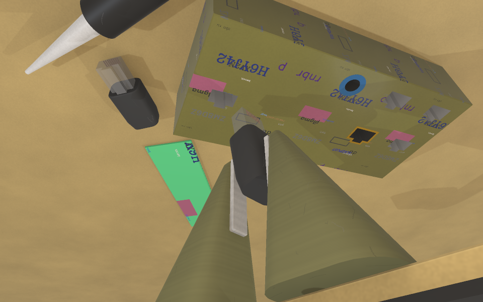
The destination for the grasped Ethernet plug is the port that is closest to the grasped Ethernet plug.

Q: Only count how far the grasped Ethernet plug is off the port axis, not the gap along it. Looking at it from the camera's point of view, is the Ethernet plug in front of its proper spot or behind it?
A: behind
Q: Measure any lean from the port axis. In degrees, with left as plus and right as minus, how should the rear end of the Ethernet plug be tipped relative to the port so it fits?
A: +4°
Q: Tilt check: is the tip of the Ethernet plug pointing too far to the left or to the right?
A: left
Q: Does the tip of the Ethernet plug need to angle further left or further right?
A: Further right
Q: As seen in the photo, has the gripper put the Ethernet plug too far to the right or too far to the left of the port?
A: It has put it too far to the right.
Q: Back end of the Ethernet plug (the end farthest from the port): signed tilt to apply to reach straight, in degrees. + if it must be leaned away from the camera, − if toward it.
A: 8°
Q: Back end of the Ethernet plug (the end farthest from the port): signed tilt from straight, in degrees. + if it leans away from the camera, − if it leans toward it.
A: -8°
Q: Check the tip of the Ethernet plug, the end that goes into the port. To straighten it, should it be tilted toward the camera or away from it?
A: Toward the camera
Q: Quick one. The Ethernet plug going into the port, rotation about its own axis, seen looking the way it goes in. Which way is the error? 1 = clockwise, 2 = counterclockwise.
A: 1
